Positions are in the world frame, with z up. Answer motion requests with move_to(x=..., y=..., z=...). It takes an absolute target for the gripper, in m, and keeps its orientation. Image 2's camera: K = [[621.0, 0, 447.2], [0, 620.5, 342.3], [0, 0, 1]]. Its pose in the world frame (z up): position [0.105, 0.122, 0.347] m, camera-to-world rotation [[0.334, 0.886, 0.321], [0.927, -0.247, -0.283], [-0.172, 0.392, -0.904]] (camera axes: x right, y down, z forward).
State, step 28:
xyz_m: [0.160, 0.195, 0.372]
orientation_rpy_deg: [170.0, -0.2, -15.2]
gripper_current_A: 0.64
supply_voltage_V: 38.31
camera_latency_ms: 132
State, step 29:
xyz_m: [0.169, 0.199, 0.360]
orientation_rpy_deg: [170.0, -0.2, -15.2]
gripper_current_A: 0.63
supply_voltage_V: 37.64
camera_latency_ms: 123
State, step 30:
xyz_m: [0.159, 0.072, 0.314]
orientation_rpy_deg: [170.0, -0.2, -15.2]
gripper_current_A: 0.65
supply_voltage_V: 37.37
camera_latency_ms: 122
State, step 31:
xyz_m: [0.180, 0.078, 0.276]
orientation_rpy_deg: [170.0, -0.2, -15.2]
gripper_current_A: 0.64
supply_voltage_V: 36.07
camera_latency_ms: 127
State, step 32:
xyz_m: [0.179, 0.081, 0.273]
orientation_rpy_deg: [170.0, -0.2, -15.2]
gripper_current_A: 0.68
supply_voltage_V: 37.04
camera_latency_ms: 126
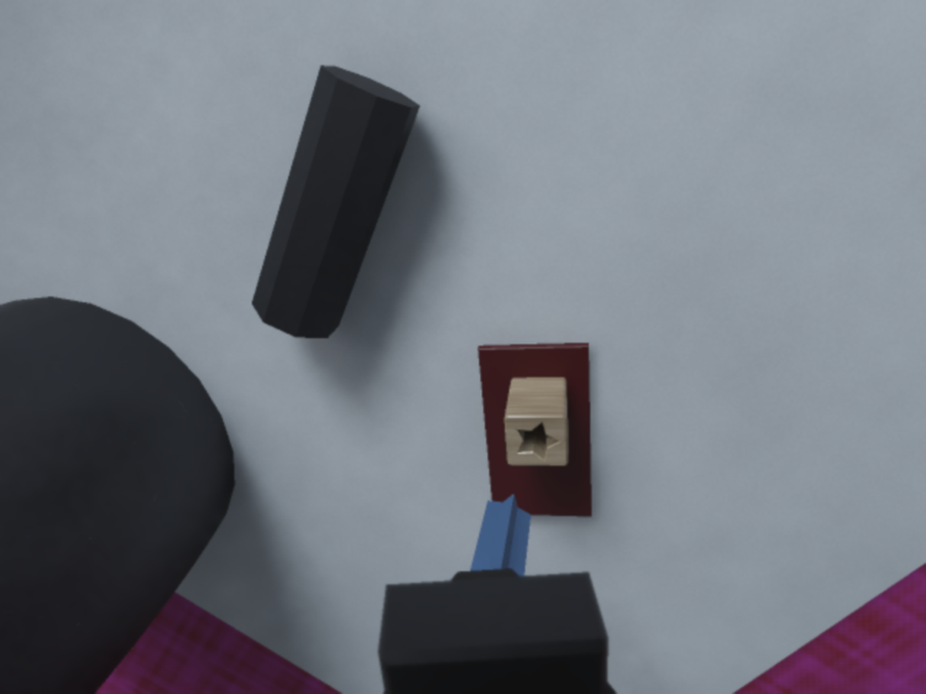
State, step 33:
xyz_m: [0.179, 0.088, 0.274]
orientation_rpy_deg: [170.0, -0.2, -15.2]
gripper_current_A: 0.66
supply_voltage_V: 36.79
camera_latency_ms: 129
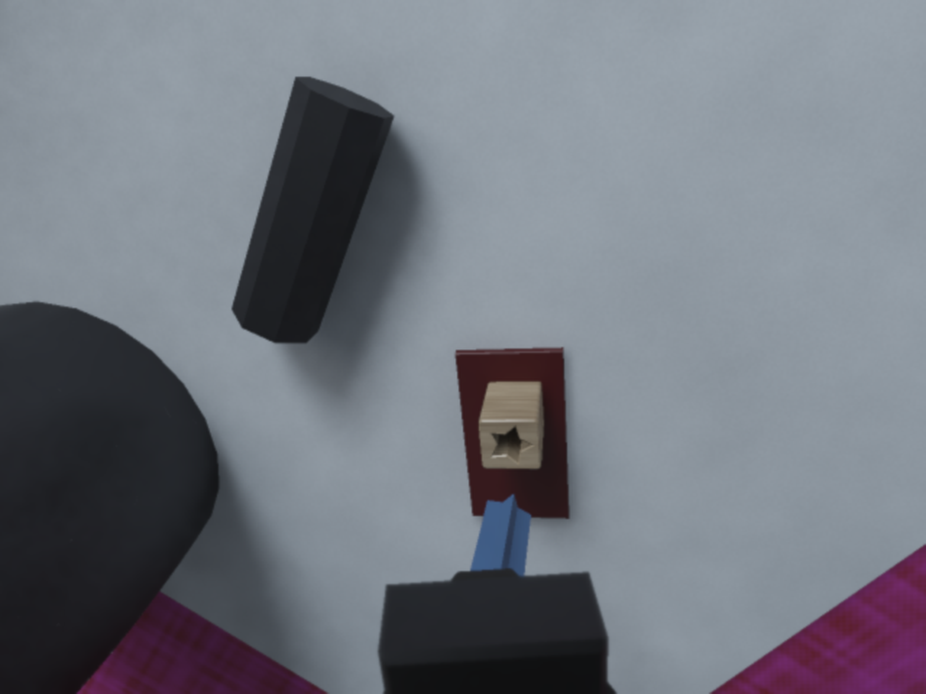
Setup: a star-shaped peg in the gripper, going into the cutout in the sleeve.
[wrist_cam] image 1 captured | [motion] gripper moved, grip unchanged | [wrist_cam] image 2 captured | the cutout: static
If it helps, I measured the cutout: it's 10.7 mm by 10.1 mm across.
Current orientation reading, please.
[170.0, -0.2, -15.2]

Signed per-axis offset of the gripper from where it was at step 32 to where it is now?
[0.000, 0.007, 0.001]

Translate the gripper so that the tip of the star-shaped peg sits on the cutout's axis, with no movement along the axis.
move_to(x=0.176, y=0.088, z=0.274)
